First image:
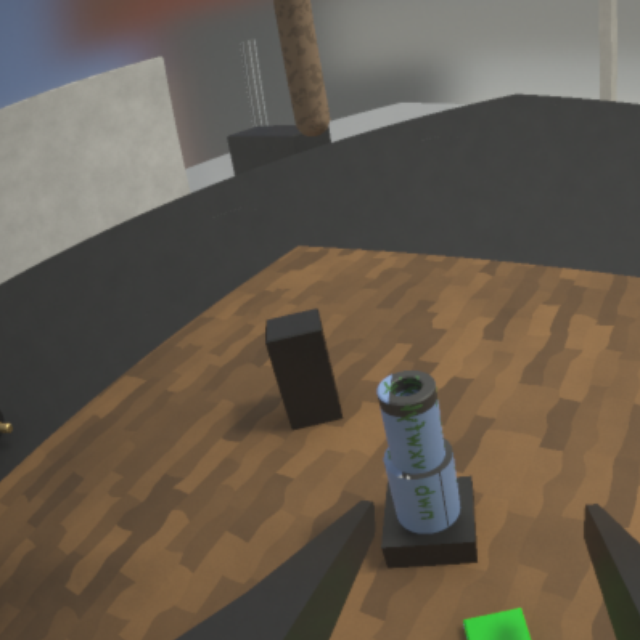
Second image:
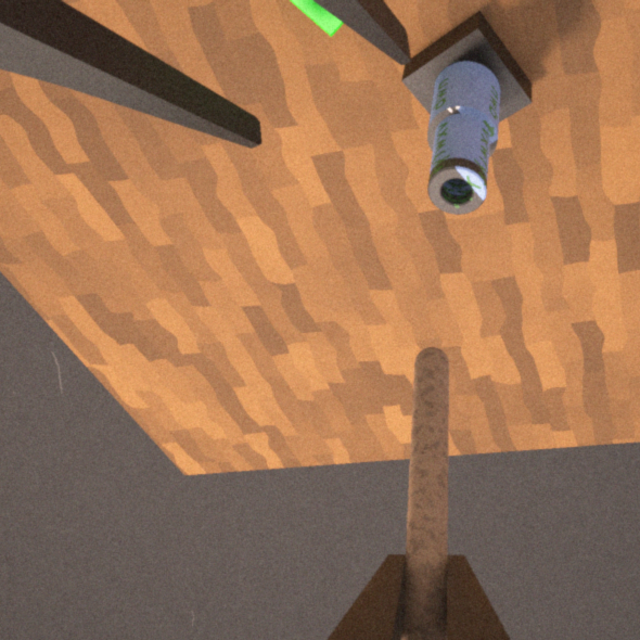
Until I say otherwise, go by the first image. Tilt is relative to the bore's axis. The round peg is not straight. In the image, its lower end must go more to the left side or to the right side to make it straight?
left

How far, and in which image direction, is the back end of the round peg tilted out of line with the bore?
3° to the left

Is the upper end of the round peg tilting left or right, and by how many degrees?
Left, 3 degrees

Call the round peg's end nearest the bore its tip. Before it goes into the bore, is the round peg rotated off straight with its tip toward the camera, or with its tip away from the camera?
It's rotated with its tip toward the camera.

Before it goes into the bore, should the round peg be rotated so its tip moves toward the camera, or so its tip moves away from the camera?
It should be rotated so its tip moves away from the camera.

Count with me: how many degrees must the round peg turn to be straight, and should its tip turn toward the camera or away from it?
2 degrees, away from the camera.

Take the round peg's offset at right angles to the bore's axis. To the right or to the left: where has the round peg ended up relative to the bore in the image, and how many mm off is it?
To the left, 10 mm

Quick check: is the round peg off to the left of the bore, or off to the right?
It's off to the left.

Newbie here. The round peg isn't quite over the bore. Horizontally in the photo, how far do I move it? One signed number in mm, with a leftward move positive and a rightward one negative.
-10 mm

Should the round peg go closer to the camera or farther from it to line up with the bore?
Farther
